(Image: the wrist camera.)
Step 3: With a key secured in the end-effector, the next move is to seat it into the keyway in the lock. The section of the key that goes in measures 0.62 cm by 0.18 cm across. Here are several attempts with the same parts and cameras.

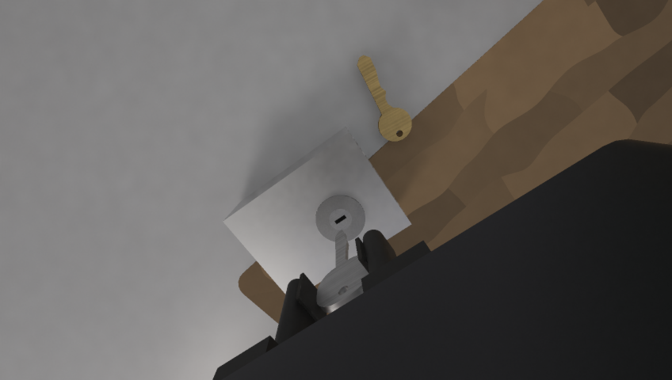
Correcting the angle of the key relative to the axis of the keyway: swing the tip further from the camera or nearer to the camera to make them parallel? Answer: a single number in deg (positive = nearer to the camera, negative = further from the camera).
0
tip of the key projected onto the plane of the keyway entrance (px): [340, 219]

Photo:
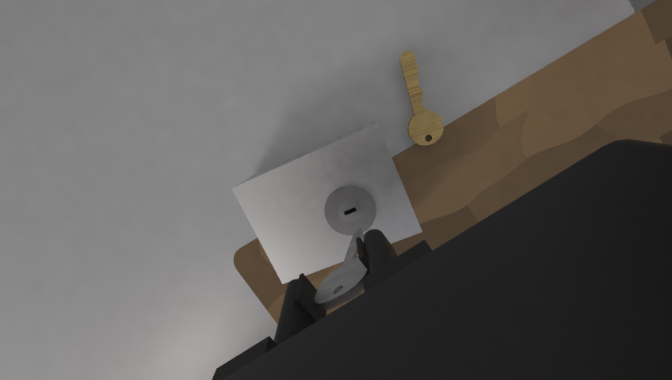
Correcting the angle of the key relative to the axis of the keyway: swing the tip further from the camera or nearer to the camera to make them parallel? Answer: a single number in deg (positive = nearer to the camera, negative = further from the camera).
-3
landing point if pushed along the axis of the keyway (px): [360, 221]

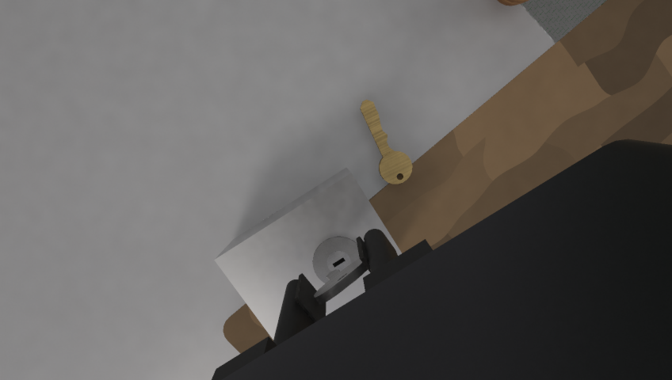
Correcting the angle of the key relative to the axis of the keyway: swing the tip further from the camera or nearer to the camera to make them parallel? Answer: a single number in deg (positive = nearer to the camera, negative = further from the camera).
20
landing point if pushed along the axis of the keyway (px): [331, 266]
